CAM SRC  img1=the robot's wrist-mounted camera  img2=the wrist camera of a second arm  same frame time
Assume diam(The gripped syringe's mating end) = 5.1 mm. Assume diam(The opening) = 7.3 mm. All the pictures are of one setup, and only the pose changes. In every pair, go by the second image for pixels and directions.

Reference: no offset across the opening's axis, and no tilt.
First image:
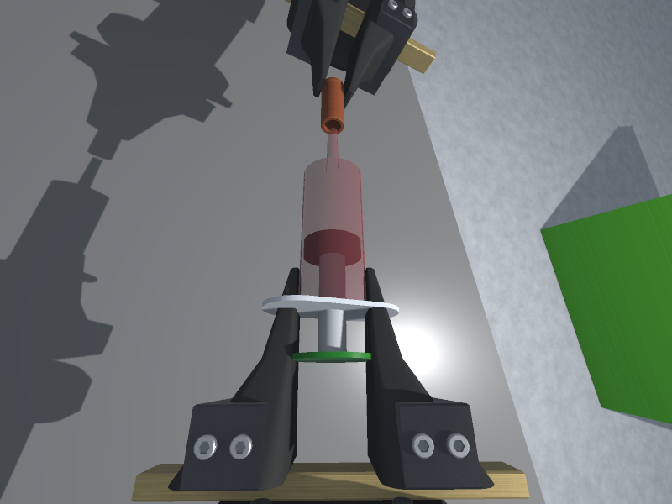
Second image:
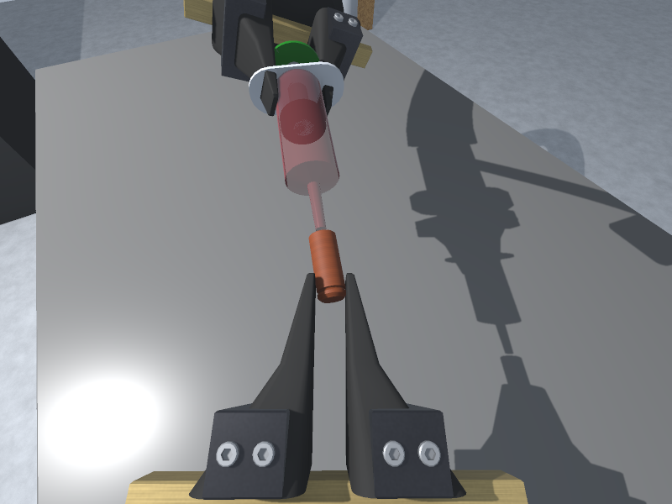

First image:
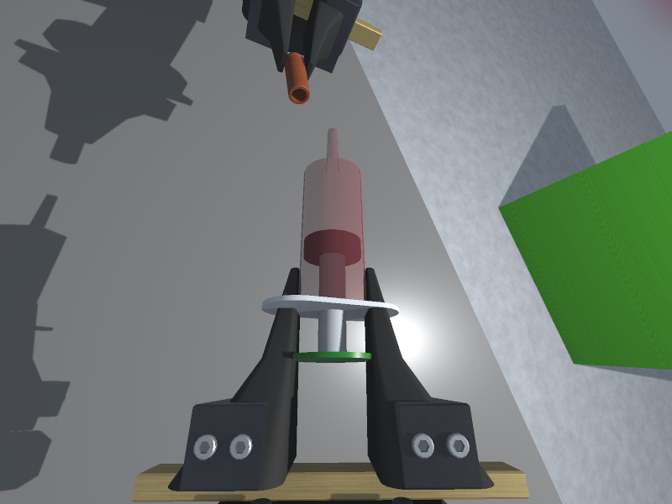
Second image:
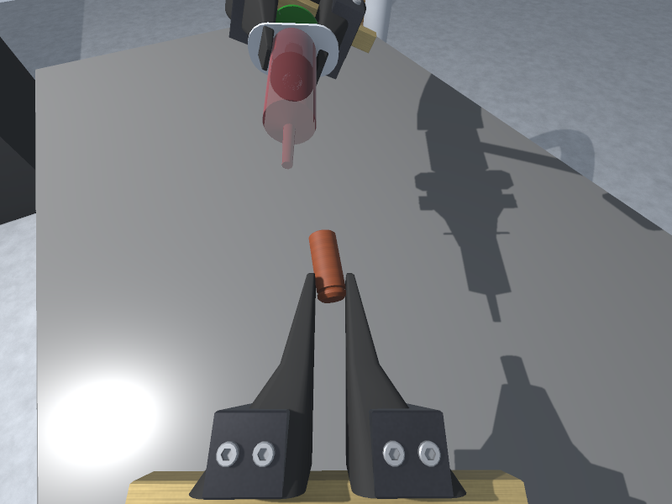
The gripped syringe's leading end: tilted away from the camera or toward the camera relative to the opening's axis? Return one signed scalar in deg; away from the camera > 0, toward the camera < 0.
-4.1
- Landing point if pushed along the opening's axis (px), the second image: (295, 229)

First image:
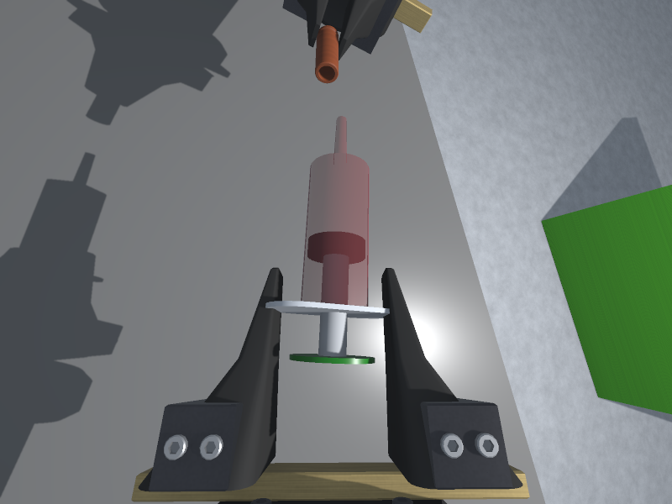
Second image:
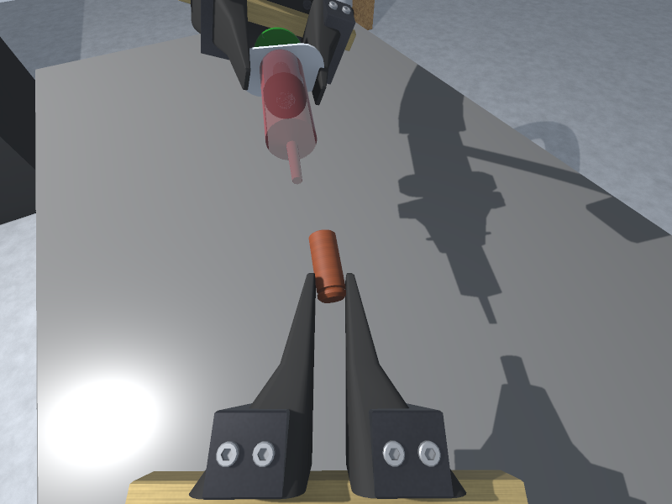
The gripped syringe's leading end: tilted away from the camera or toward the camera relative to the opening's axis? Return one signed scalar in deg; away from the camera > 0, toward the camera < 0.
-5.4
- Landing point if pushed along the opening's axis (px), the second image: (305, 236)

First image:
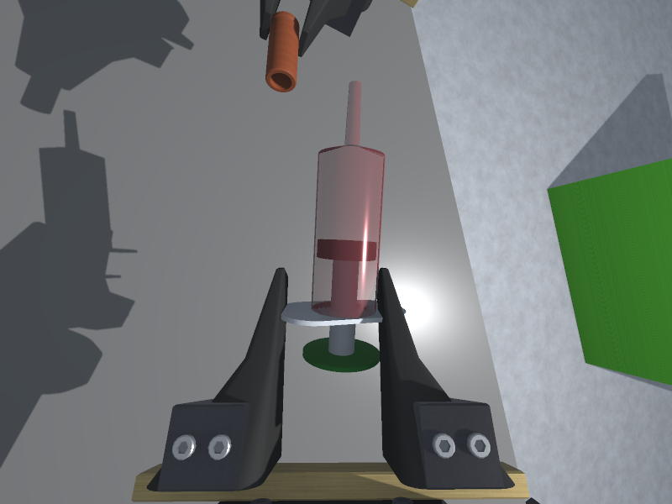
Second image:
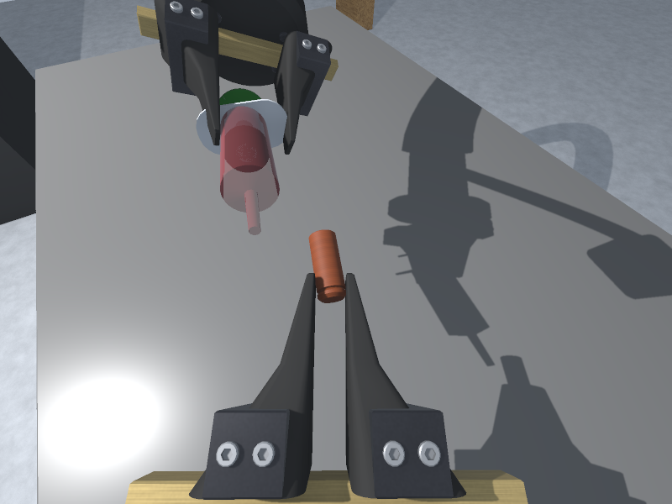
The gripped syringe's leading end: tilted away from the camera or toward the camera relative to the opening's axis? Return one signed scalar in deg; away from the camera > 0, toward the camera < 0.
-17.9
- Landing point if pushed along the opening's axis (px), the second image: (254, 232)

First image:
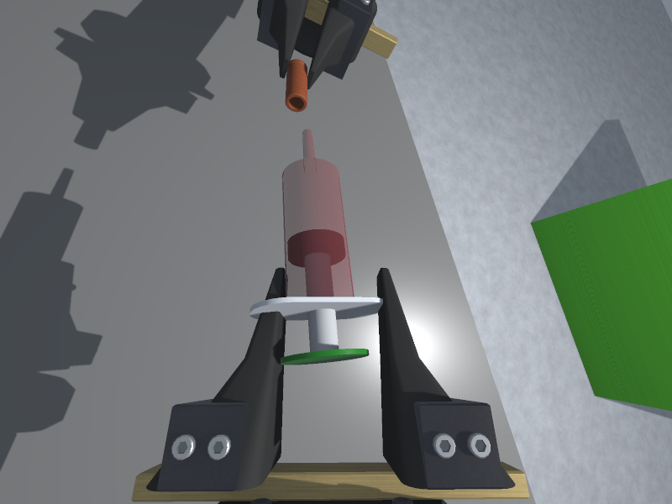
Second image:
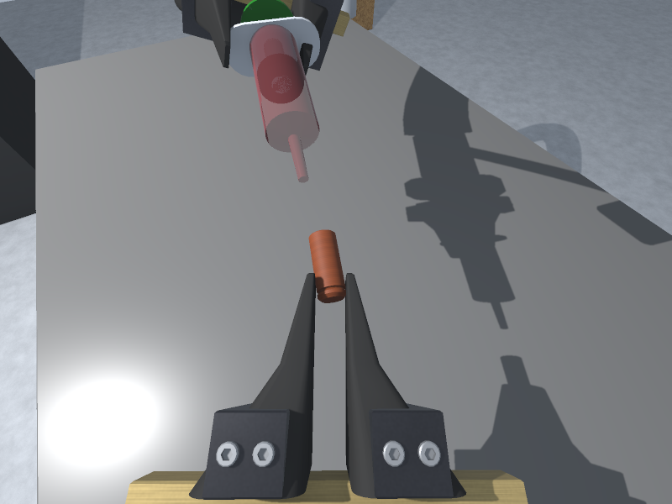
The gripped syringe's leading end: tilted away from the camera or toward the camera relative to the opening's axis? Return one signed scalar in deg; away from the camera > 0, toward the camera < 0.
1.8
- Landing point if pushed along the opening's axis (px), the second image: (311, 229)
